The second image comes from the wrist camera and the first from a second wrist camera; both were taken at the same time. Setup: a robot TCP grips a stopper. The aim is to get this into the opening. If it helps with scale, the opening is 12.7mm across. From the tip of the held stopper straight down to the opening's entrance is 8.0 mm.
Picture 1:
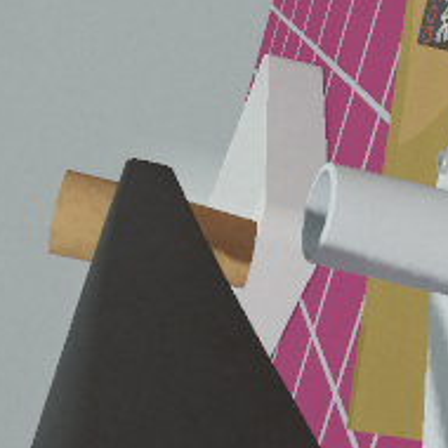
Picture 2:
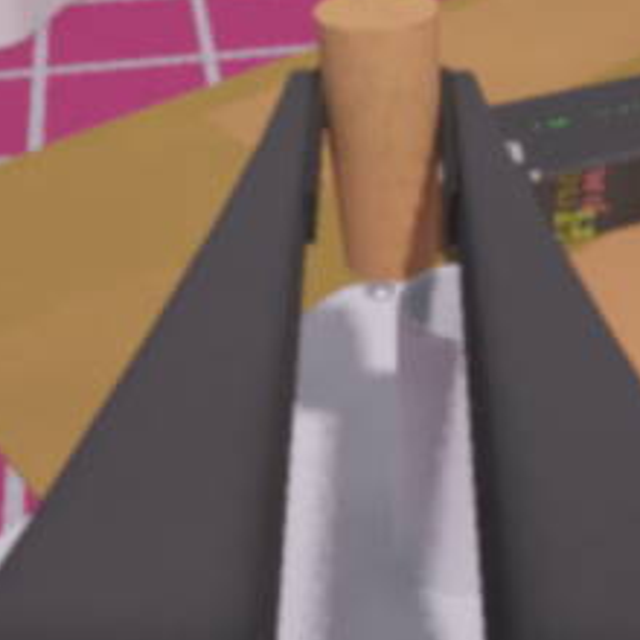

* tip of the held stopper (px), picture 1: (249, 254)
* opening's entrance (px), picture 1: (316, 211)
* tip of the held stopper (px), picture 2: (391, 257)
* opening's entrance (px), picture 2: (462, 303)
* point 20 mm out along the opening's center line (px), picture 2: (466, 150)
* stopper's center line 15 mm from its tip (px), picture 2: (383, 133)
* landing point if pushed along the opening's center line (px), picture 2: (390, 317)
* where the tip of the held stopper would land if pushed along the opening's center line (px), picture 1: (302, 267)
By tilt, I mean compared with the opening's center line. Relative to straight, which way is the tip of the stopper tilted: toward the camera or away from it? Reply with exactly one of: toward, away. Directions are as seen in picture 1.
toward
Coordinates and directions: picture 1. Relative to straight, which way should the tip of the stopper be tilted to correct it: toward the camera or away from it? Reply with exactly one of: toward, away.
away
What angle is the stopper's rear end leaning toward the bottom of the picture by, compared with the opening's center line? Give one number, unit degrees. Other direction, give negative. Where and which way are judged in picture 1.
+1
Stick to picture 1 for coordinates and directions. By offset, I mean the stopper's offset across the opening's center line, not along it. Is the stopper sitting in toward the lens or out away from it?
out
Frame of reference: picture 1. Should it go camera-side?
Yes.
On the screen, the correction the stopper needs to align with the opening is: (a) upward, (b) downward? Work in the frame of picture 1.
(a) upward
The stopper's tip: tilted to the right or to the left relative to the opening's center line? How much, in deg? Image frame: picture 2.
right, 3 degrees
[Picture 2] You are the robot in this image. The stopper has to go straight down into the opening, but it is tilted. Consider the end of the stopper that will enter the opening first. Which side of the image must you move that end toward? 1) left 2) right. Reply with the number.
1
